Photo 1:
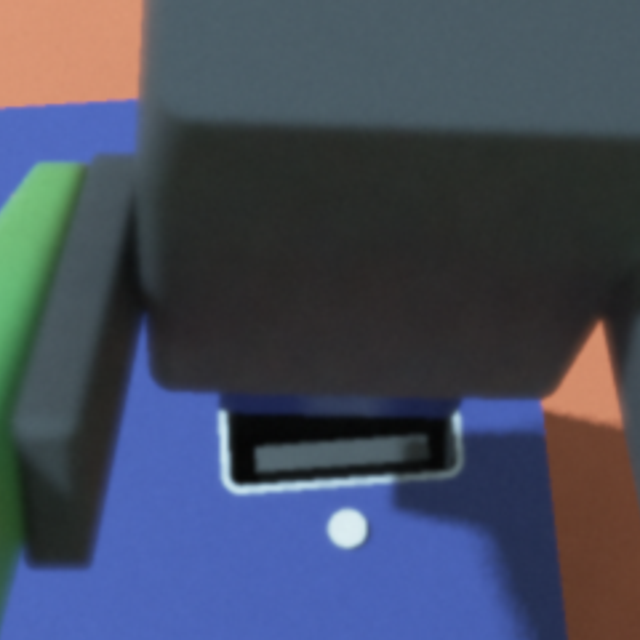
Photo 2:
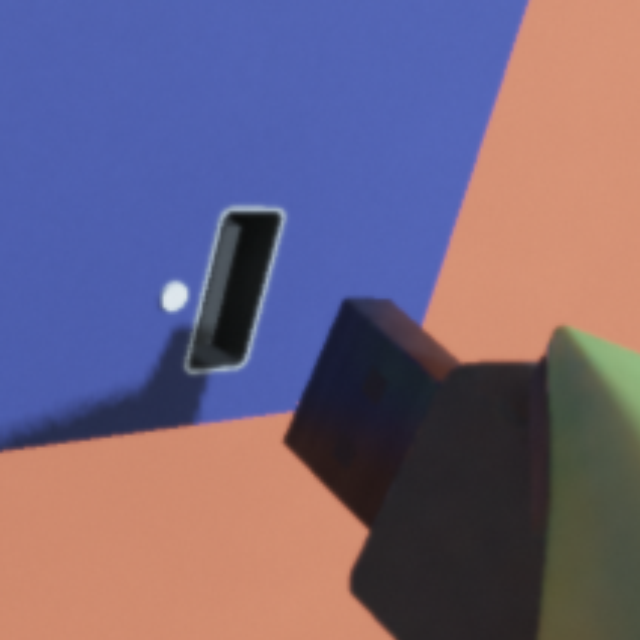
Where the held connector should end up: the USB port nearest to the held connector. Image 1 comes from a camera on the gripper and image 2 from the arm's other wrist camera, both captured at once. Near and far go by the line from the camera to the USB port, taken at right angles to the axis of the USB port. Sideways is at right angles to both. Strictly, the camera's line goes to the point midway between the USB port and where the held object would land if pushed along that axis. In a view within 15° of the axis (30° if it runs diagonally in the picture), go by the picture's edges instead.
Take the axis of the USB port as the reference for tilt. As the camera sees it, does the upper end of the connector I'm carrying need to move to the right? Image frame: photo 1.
No
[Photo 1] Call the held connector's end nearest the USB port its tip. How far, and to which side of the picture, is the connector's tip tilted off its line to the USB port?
5° to the left
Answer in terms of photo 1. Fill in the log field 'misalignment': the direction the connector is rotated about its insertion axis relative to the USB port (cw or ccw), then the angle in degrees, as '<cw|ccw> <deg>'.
cw 4
